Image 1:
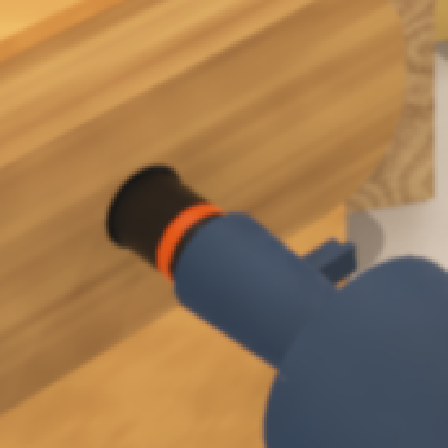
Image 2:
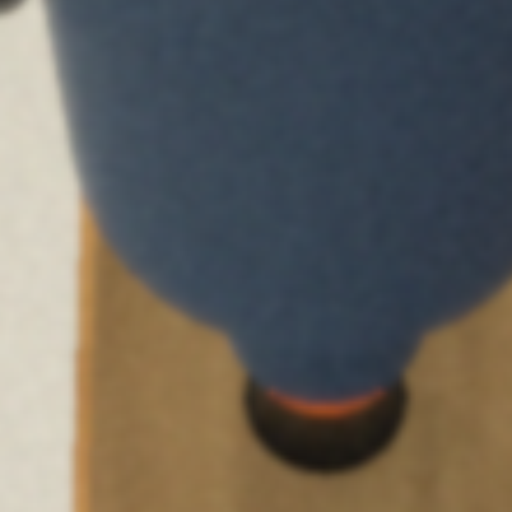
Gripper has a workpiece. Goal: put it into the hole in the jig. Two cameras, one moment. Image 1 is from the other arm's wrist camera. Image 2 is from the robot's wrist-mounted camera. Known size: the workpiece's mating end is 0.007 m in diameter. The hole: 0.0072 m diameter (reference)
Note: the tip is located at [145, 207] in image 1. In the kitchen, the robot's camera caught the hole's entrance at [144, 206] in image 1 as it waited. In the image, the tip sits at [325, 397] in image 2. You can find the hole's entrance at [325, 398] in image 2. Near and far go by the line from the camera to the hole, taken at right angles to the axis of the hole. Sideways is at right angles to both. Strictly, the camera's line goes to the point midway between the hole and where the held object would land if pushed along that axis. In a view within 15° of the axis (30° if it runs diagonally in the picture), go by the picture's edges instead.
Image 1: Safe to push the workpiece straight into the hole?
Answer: Yes. It's lined up and straight, so slide it straight in.
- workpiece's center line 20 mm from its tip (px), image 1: [307, 328]
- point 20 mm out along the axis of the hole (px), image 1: [305, 327]
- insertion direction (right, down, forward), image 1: [-0.70, -0.49, 0.52]
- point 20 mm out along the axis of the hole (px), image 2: [325, 196]
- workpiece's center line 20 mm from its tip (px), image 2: [325, 194]
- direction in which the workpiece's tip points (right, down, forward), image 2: [0.00, 0.25, 0.97]
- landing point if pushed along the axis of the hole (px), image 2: [325, 398]
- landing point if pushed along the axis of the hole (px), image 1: [144, 206]
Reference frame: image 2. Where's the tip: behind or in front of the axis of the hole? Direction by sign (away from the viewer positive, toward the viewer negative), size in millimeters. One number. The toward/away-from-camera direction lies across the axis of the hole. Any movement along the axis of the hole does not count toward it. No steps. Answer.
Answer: 0
